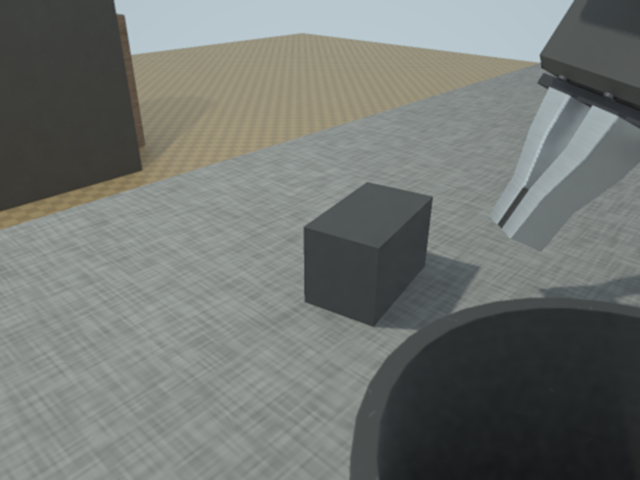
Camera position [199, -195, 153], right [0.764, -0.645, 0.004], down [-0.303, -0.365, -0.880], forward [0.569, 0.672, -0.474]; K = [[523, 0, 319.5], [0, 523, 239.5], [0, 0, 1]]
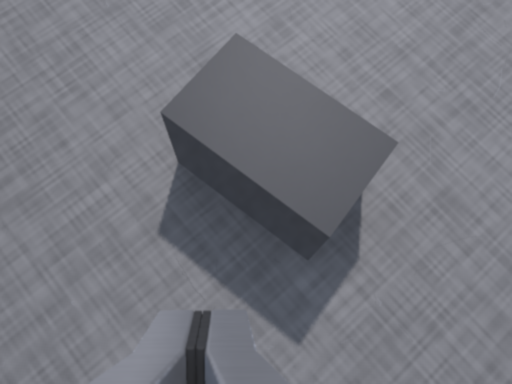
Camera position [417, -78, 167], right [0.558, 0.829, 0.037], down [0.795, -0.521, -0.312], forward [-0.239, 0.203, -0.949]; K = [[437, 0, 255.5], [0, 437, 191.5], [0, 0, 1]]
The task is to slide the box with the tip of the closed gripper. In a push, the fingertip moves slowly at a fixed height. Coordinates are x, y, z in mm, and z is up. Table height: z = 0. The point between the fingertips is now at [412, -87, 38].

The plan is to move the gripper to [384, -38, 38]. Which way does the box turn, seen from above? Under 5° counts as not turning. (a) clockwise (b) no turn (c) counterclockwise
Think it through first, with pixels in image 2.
The push goes from [203, 341] to [287, 170].
In image 2, it goes mostly up.
The center of mass is at [274, 153]. Projected to the push's height, it's at [278, 133].
The push's line passes right of the center of mass.
Pushing up, right of the center of mass, turns it counterclockwise.
Answer: c

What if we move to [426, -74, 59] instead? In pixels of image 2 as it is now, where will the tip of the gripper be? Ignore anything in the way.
[274, 361]
